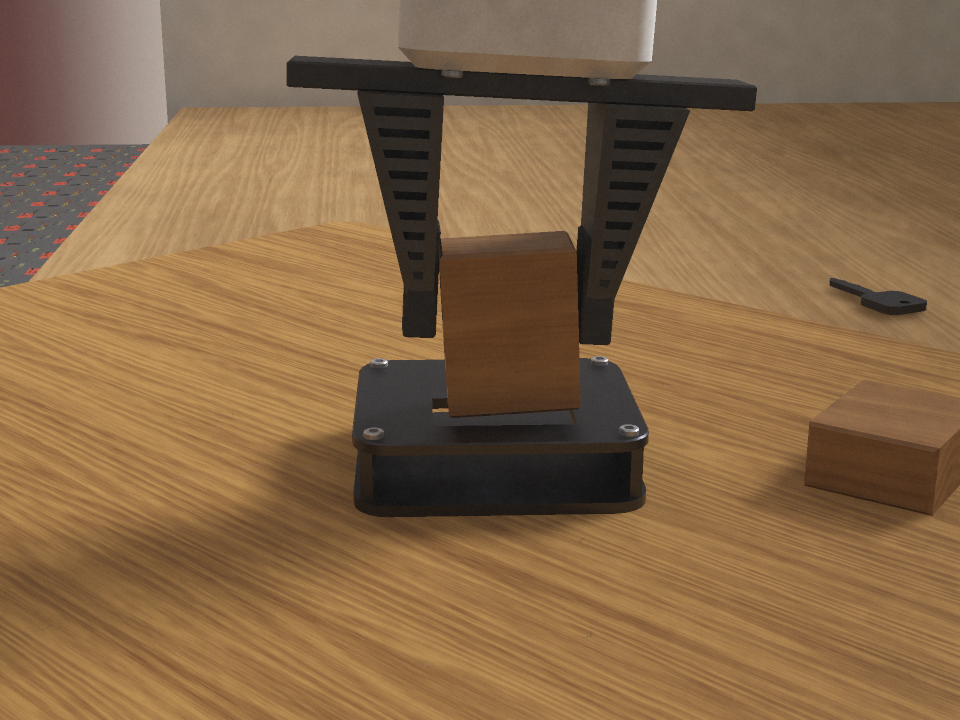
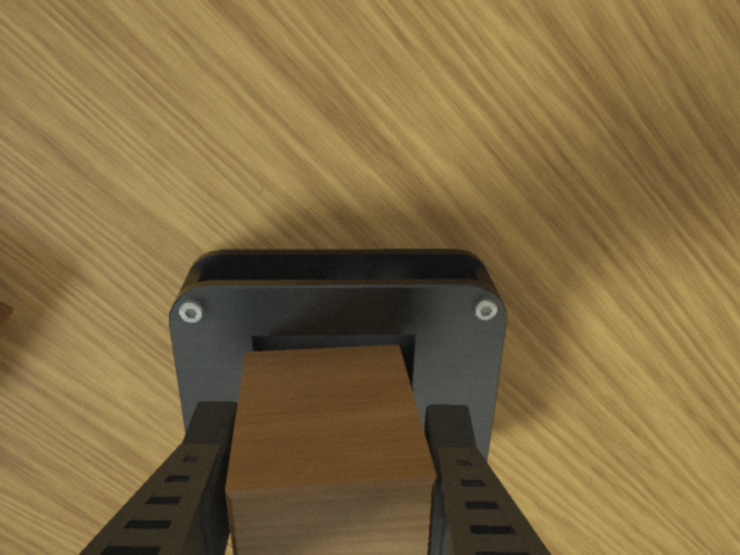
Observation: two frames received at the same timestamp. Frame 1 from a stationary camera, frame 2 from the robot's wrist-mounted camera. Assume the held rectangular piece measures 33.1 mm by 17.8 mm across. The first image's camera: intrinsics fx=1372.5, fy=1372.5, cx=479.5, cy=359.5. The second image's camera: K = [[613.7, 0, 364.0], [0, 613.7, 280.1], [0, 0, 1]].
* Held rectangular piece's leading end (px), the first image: (512, 402)
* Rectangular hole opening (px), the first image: (502, 411)
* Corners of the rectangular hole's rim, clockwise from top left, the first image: (432, 398), (568, 396), (577, 424), (433, 426)
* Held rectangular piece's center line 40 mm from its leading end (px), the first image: (505, 251)
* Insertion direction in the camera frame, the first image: [0.00, 0.95, 0.31]
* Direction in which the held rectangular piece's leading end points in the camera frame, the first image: [0.05, 0.94, 0.34]
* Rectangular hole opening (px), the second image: (334, 374)
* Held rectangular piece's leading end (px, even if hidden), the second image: (323, 380)
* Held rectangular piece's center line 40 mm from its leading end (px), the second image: (333, 519)
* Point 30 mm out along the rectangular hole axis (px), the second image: (334, 470)
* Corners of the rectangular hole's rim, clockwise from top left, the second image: (251, 336), (416, 334), (411, 409), (257, 411)
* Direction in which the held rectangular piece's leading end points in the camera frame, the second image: [-0.10, -0.42, 0.90]
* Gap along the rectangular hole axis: 2 mm
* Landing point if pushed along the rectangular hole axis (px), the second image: (323, 374)
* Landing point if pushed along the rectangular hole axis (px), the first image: (512, 410)

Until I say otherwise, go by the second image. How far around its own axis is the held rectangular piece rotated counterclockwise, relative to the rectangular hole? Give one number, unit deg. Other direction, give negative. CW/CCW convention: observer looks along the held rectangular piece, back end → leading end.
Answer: 0

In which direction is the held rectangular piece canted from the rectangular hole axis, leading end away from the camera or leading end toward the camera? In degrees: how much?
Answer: Away, 2 degrees

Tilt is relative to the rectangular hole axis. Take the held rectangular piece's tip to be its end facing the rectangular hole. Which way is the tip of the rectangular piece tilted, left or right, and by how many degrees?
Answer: Left, 3 degrees

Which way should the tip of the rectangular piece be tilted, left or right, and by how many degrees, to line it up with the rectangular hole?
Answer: Right, 3 degrees
